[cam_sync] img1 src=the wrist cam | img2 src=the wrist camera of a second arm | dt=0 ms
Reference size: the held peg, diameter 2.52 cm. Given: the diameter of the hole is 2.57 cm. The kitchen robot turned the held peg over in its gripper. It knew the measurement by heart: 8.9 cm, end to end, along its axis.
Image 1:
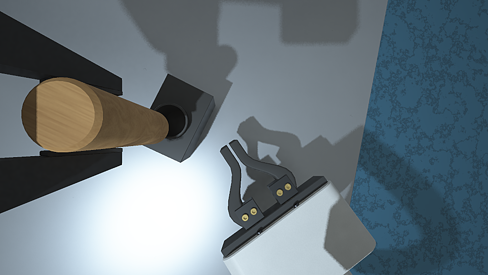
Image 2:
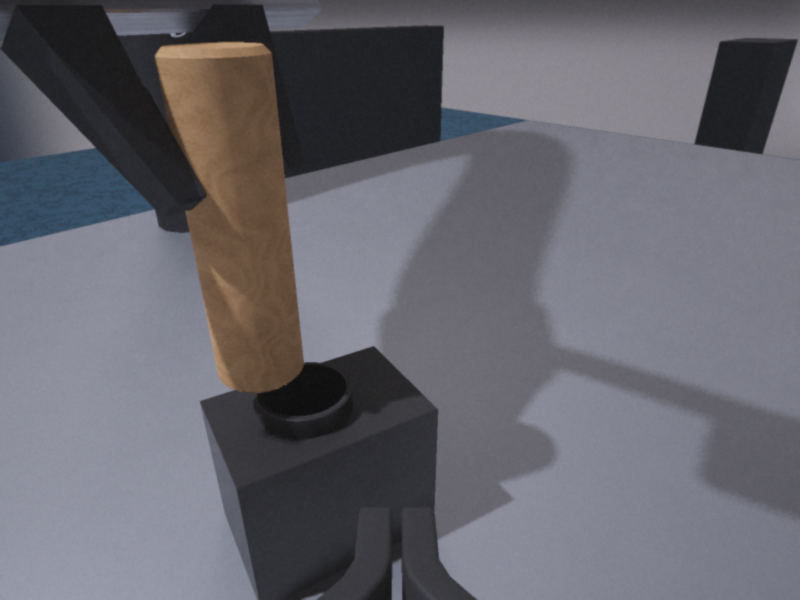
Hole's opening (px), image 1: [169, 120]
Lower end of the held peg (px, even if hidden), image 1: [152, 127]
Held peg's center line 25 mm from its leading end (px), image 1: [139, 125]
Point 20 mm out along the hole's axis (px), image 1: [161, 118]
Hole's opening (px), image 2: [304, 388]
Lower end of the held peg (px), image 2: [262, 370]
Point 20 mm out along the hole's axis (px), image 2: [298, 332]
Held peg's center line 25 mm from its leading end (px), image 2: [251, 297]
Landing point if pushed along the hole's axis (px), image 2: [264, 385]
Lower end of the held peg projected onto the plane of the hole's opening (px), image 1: [154, 127]
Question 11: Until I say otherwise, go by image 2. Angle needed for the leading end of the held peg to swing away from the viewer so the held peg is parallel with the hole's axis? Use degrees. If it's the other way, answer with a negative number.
0
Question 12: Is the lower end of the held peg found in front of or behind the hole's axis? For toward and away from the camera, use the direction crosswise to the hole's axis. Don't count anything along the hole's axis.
Behind
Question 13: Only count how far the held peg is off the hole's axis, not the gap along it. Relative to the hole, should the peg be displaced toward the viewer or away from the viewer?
Toward the viewer
